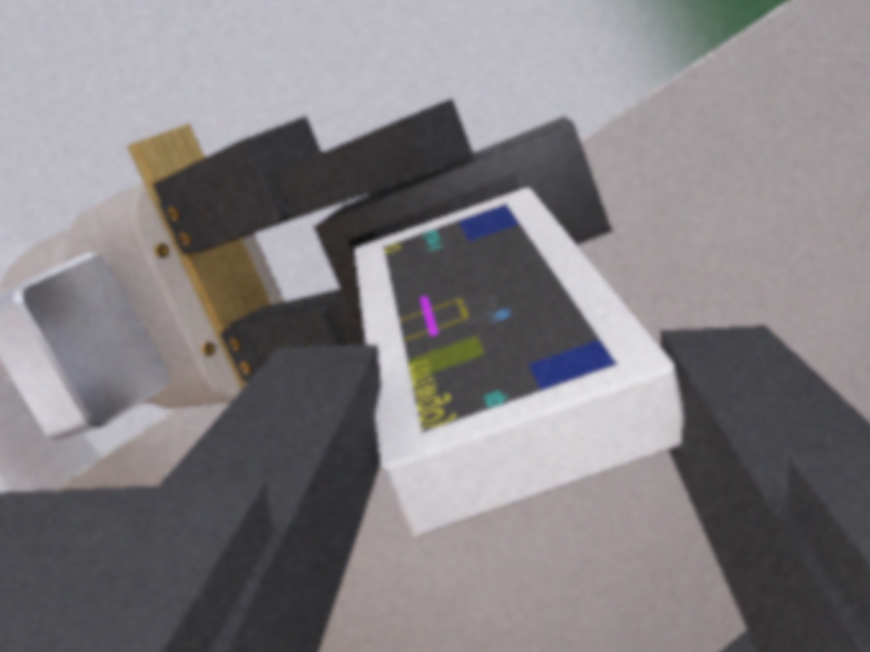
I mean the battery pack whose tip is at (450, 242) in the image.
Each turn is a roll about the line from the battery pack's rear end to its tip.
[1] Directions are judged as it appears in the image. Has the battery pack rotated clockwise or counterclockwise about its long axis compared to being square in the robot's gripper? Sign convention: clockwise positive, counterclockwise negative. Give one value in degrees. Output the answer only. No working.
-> -14
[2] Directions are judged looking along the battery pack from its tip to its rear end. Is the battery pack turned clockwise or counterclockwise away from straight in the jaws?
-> clockwise
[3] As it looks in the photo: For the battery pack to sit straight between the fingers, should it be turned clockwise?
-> yes
